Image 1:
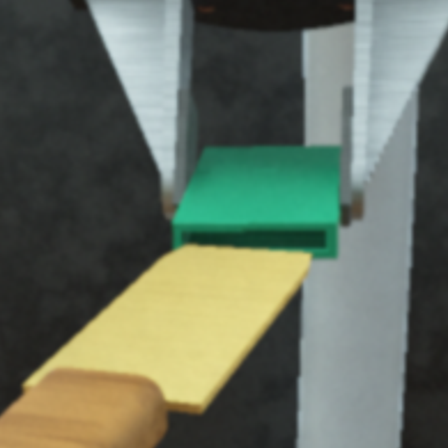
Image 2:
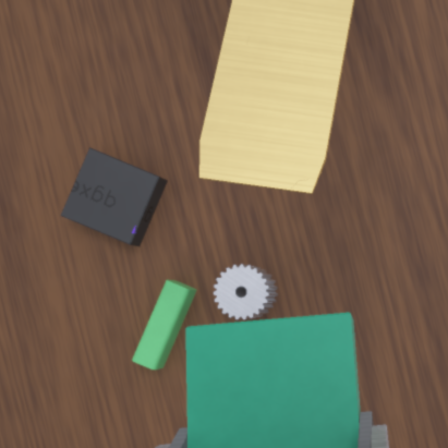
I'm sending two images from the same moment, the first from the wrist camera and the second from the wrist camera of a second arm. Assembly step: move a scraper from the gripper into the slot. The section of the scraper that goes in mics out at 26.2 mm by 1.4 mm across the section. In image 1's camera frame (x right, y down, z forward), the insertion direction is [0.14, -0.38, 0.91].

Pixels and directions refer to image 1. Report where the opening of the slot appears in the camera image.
(254, 240)
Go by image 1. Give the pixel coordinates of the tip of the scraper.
(247, 251)
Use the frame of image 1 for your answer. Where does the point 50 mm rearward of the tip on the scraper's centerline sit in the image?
(146, 359)
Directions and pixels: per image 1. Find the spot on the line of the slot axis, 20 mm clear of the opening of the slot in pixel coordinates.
(247, 273)
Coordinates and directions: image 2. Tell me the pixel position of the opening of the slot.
(272, 322)
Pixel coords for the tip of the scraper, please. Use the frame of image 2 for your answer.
(256, 185)
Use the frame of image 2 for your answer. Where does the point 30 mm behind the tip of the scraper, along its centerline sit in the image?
(282, 58)
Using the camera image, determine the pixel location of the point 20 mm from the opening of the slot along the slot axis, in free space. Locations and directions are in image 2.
(268, 231)
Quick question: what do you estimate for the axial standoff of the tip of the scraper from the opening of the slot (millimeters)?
27.7 mm
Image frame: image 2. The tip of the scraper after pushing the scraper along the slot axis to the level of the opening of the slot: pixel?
(261, 316)
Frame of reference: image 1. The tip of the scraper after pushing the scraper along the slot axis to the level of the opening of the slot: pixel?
(258, 207)
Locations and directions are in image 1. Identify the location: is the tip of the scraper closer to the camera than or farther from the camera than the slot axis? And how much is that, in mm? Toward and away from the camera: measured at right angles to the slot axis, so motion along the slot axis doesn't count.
closer, 6.9 mm
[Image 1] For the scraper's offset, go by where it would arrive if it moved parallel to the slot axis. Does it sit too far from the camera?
No.
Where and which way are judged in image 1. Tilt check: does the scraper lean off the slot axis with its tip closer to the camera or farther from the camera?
closer
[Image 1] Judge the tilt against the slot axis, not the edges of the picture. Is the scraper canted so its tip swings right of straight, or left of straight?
Right
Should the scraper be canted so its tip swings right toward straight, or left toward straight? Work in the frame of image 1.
Left
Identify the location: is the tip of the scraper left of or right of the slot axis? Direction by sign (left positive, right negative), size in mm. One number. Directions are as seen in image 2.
2.2
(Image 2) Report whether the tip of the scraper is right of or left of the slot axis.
left
